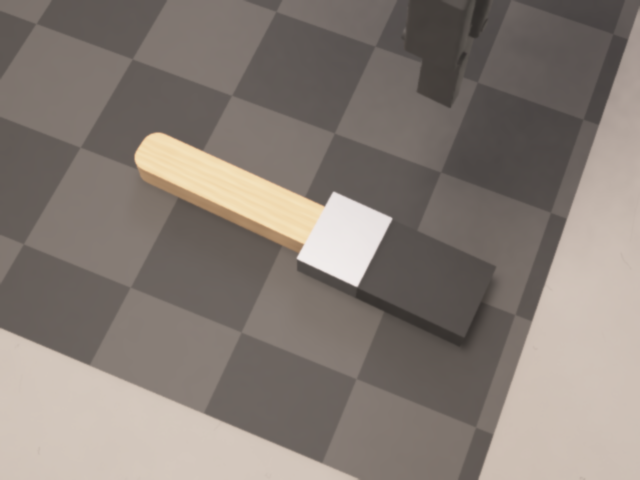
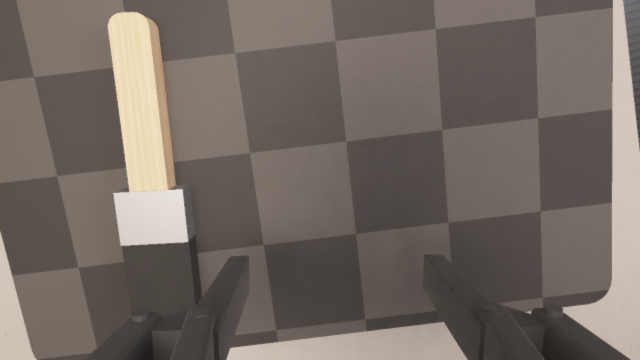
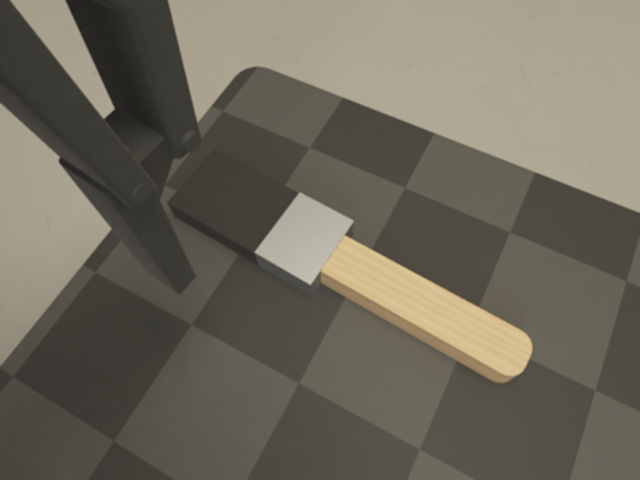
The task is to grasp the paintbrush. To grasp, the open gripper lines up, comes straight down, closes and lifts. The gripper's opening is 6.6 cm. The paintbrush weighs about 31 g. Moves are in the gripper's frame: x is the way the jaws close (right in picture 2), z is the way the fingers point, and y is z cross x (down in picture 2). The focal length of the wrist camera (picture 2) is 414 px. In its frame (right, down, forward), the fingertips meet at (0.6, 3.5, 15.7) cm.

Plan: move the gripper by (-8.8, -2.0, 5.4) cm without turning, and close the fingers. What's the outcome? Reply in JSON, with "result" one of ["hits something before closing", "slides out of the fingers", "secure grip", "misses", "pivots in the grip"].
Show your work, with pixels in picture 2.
Open fingertips: (85, 192) and (219, 192)
Their height above the table: 0.4 cm
Way in: clear.
The fingers overlap it by 0.9 cm from their tips.
Width at the pads: 3.2 cm
Once gripped, the pads press on it head-on.
Weight: about 31 g
Center of mass: (154, 195), 0.1 cm horizontally from the middle of where it's gripped
The pads can hold that.
Answer: {"result": "secure grip"}
